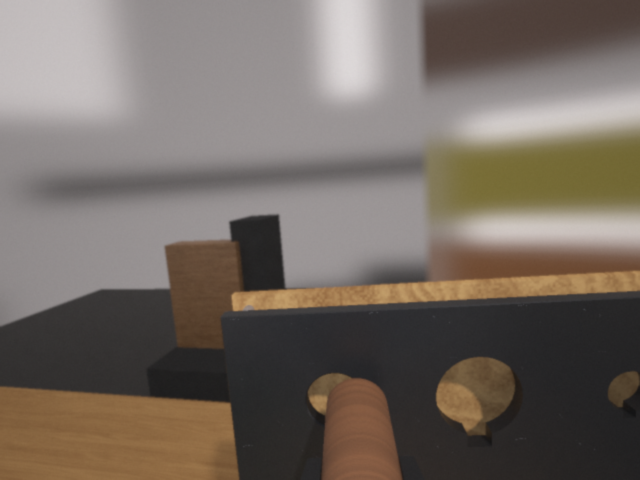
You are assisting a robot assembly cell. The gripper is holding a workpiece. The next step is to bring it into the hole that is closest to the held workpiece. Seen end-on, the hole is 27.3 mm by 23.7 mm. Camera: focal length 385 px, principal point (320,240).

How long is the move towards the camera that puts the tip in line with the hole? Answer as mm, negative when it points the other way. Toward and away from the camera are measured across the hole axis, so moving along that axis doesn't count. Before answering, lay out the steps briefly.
Tip at (356,404), hole at (335,401)
Gap along the axis ≈ 8.8 mm
Pushed straight in, it lands at (355,391)
Its miss has a component of 9.9 px nearer to the camera
Scale that way ≈ 2.31 px/mm
Offset = 9.9 / 2.31 = 4.3 mm
Final answer: -4.3

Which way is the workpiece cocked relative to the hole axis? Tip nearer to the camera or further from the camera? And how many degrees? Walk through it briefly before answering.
If it were straight, the workpiece would be seen about 32° from end-on
It's seen about 32° from end-on
Its back end leans 32 - 32 = 0°
Final answer: 0°
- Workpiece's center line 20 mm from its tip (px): (358,440)
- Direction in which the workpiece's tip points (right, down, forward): [0.06, -0.16, 0.99]
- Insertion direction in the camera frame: [0.06, -0.15, 0.99]
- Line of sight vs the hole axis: 32°
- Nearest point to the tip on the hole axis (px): (335,414)
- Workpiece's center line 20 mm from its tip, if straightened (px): (358,440)
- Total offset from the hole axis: 9.2 mm
